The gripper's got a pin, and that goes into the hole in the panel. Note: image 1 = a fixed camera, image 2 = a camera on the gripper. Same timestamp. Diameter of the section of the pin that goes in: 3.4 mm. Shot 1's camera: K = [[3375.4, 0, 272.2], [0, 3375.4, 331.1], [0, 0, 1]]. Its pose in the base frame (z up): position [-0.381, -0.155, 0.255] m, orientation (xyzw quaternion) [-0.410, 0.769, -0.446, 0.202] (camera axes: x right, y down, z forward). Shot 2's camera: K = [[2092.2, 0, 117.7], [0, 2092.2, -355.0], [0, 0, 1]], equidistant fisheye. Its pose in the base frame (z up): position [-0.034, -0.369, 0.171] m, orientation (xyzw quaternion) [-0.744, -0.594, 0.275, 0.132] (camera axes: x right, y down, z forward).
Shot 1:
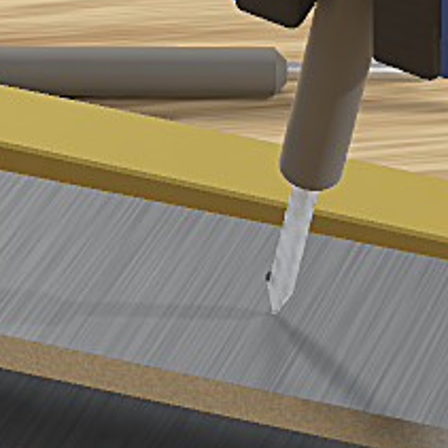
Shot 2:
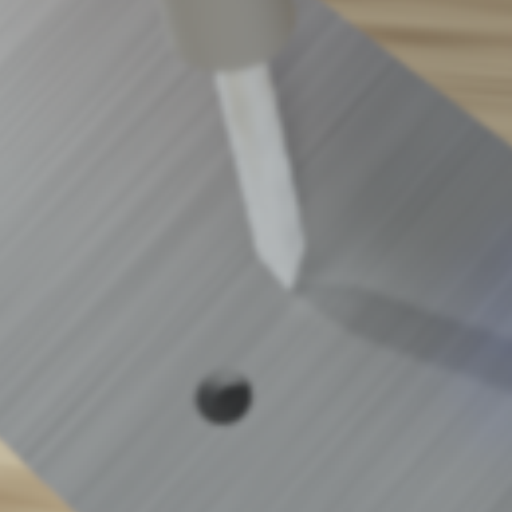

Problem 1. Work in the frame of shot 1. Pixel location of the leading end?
(274, 312)
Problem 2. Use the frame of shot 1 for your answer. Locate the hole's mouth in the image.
(280, 278)
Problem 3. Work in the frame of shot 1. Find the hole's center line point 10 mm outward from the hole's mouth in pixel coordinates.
(284, 213)
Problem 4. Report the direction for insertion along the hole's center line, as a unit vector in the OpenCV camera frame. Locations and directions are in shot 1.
[-0.06, 0.85, 0.52]
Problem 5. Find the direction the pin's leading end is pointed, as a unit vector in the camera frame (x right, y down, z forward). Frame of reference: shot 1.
[-0.16, 0.63, 0.76]
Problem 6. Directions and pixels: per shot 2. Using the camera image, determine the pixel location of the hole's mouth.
(223, 397)
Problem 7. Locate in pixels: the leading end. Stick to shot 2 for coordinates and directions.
(289, 284)
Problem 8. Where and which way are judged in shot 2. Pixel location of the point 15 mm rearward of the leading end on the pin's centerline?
(261, 160)
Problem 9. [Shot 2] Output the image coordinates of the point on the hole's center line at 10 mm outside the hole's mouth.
(193, 367)
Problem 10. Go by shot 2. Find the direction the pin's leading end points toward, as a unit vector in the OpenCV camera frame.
[0.18, 0.78, 0.60]
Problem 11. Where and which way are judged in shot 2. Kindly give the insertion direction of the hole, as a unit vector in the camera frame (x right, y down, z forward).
[0.25, 0.52, 0.81]
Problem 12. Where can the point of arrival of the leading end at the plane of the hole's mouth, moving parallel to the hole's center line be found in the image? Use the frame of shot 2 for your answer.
(290, 285)
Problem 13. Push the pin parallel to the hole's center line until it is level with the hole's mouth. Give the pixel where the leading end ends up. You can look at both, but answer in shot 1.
(274, 314)
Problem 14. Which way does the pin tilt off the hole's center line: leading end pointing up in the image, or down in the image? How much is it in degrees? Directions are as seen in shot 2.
20° down
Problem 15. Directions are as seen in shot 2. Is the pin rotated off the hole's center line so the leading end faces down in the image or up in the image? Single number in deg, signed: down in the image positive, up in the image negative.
20
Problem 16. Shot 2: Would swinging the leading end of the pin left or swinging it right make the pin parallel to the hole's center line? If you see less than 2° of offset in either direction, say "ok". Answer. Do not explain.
Right
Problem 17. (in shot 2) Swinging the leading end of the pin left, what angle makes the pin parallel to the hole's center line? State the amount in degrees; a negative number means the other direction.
-3
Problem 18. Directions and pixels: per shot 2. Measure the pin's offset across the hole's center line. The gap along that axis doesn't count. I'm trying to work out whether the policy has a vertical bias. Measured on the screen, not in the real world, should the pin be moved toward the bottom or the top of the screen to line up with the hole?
Bottom
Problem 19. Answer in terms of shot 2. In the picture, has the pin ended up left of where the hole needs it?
No
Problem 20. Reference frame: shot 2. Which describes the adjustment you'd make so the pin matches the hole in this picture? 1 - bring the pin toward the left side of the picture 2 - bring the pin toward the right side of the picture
1
